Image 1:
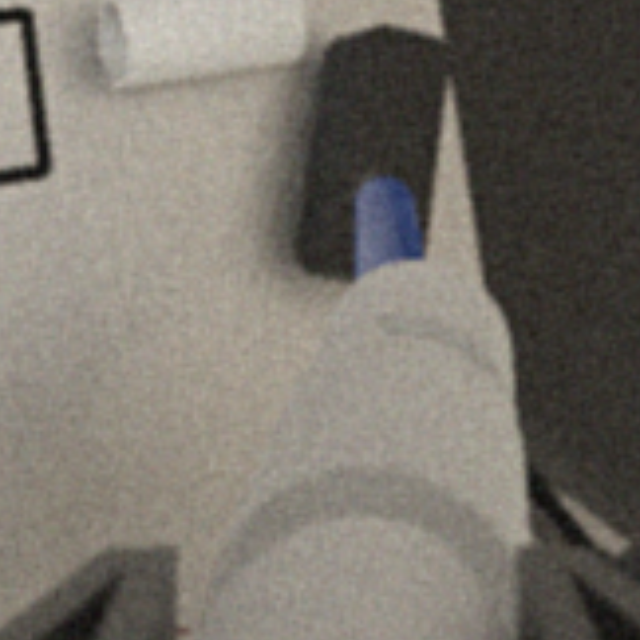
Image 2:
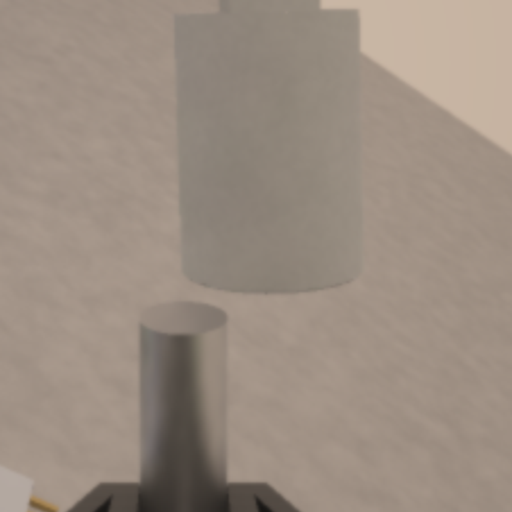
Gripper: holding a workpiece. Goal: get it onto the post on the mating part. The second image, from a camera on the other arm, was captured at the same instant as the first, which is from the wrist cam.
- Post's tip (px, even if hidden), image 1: (416, 496)
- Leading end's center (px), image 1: (415, 356)
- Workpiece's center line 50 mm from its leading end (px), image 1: (386, 526)
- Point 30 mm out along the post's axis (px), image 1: (431, 631)
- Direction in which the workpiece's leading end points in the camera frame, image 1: [0.07, 0.06, 1.00]
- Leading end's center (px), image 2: (272, 270)
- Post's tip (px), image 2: (183, 317)
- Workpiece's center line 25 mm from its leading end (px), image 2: (265, 8)
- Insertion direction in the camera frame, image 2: [0.00, 0.99, 0.14]
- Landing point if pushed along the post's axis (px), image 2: (272, 278)
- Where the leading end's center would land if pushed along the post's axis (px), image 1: (415, 353)
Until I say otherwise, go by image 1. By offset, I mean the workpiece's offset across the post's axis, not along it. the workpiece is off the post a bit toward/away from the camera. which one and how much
toward, 13.0 mm
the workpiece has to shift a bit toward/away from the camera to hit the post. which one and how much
away, 13.0 mm
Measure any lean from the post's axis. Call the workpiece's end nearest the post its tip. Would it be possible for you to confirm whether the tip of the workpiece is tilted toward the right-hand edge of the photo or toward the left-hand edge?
It is tilted toward the right-hand edge.
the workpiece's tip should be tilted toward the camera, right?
yes
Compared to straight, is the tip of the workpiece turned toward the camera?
No
